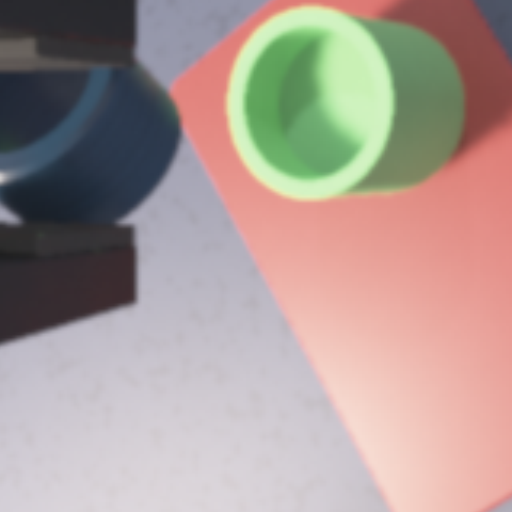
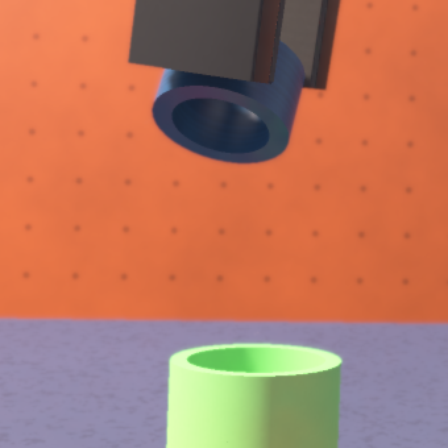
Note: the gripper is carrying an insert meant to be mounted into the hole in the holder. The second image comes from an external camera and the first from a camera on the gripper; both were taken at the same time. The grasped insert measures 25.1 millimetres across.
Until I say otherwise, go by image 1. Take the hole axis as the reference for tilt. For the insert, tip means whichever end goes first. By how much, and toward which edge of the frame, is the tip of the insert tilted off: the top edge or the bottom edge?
33° toward the bottom edge
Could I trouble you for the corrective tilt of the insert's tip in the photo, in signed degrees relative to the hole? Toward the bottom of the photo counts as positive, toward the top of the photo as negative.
-33°
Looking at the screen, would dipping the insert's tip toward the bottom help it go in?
No
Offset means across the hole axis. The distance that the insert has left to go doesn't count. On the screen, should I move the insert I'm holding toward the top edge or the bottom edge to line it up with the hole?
top
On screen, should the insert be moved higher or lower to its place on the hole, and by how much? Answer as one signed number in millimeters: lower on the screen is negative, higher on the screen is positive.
+9 mm
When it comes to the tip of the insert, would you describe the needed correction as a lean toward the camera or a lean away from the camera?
Away
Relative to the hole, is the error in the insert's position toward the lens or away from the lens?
Away from the lens
